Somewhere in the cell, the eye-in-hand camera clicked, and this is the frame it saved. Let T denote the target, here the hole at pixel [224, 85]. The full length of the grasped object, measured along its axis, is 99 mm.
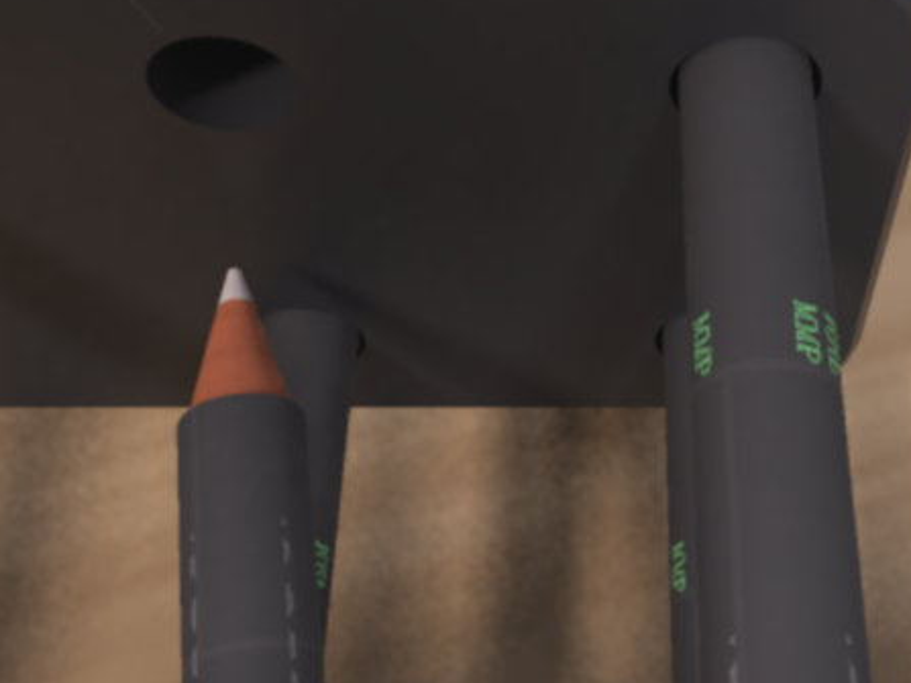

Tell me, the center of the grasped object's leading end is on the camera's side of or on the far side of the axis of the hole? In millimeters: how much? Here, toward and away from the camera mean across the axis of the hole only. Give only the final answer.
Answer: 15 mm to the far side
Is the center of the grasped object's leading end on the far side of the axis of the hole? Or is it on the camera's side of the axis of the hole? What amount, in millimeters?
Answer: 15 mm to the far side
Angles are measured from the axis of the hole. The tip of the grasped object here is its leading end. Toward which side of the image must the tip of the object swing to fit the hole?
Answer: Right
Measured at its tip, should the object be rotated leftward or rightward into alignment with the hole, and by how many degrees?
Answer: Rightward, 10°
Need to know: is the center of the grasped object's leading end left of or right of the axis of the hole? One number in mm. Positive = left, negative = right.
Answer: -2
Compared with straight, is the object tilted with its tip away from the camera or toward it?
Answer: It's tilted with its tip away from the camera.
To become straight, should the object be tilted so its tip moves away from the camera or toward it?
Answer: It should be tilted so its tip moves toward the camera.
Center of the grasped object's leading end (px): [234, 271]
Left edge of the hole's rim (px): [145, 72]
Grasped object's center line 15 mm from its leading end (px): [244, 488]
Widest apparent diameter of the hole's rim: 158 px
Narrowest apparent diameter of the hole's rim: 92 px
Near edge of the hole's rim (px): [231, 38]
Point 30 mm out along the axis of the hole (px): [130, 601]
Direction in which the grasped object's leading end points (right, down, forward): [-0.18, -0.79, 0.59]
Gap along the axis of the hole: 3 mm
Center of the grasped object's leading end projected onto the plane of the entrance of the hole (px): [241, 228]
